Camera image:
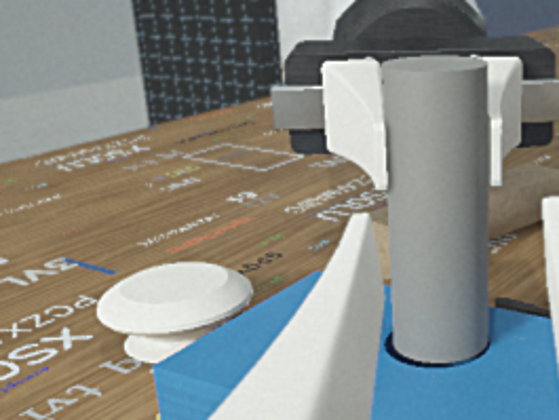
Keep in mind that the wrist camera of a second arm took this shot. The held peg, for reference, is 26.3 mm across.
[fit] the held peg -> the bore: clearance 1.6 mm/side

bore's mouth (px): [437, 342]
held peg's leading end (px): [440, 339]
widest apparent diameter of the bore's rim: 106 px
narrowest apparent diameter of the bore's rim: 50 px
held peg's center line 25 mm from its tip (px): [439, 256]
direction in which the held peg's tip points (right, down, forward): [0.01, 0.94, 0.35]
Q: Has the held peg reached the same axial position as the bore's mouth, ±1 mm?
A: yes
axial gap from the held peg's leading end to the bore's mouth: 0.1 mm
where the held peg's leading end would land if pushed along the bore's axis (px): [440, 340]
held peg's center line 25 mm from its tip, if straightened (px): [439, 256]
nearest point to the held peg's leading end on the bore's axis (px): [437, 341]
